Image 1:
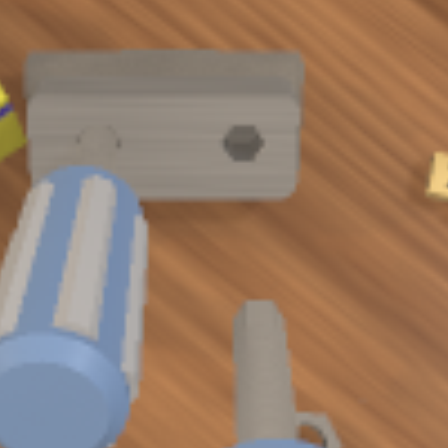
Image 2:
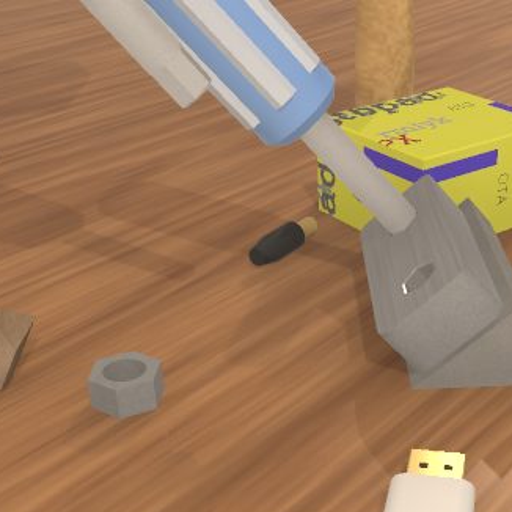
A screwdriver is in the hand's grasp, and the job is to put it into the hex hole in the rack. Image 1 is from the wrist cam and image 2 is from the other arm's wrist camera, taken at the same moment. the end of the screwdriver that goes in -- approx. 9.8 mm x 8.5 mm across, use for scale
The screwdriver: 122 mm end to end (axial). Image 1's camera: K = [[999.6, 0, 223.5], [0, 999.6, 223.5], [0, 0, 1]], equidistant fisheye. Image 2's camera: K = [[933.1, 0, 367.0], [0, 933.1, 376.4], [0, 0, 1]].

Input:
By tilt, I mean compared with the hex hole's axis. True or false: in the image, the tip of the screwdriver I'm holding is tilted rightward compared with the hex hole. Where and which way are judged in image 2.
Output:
False

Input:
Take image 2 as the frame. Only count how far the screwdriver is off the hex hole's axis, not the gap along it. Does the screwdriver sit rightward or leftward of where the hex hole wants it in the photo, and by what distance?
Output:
Leftward, 7.4 mm

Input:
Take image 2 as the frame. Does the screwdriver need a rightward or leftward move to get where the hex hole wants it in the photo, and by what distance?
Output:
Rightward, 7.4 mm

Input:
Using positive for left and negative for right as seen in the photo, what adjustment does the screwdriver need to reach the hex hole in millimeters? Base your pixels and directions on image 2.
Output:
-7.4 mm
